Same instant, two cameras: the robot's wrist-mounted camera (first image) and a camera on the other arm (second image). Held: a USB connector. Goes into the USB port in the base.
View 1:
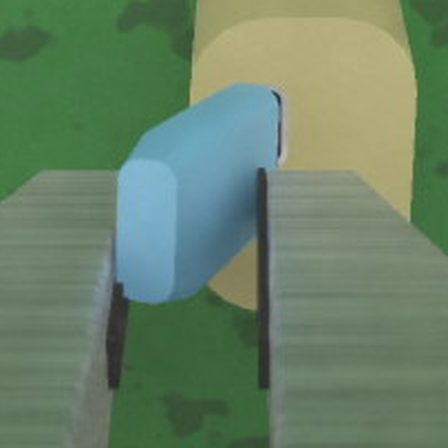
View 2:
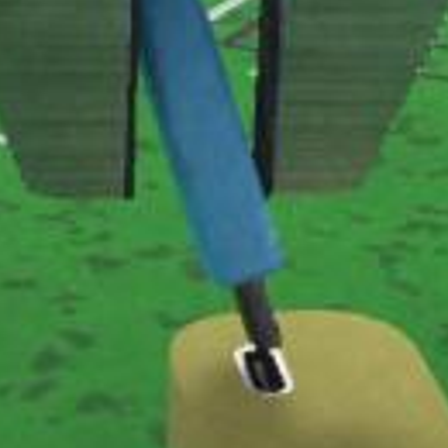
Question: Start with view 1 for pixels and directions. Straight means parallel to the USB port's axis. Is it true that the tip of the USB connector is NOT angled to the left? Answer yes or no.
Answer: yes
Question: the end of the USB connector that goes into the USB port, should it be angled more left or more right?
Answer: left
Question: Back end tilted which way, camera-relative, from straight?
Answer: Toward the camera.
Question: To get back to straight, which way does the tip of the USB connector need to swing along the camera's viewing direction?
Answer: Toward the camera
